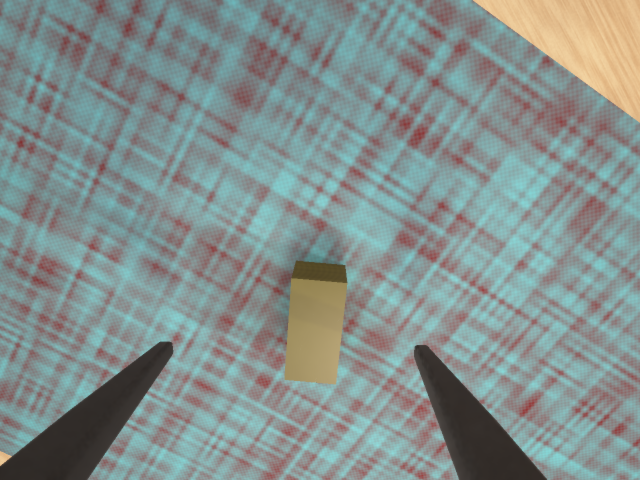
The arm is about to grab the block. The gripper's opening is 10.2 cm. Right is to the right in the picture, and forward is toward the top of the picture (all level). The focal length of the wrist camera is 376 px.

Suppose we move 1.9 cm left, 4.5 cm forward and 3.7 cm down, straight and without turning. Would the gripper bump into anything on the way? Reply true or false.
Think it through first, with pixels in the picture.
Path of the gripper's tip: (292, 349) to (258, 225)
Height above the table: 2.5 cm to -1.2 cm
After 4.2 cm, a finger hits the table at (380, 268).
Answer: true
